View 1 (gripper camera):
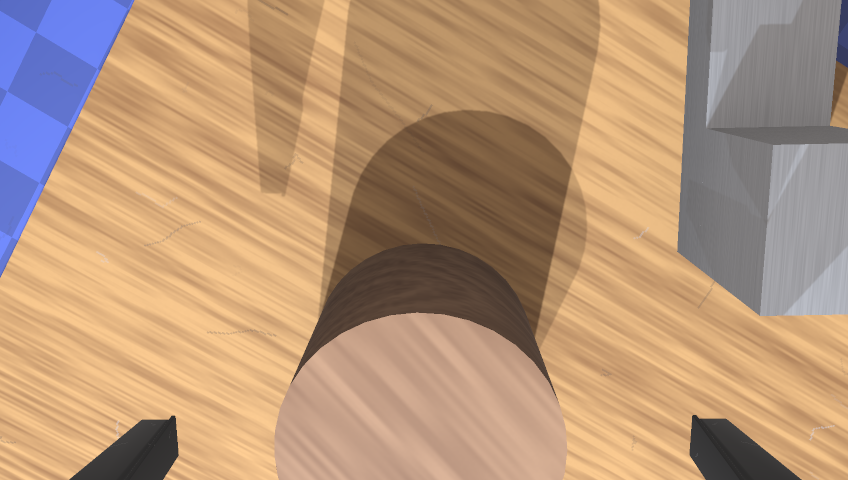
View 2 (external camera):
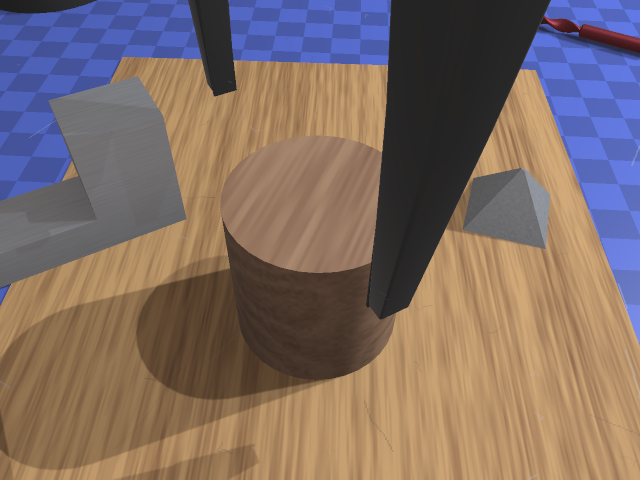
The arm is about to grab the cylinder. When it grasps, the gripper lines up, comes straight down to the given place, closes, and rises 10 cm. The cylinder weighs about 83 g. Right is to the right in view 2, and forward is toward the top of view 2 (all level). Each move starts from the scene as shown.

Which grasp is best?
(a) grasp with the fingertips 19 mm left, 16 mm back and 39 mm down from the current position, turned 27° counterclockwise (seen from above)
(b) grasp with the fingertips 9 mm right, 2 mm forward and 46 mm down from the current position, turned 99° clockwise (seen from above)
(b)
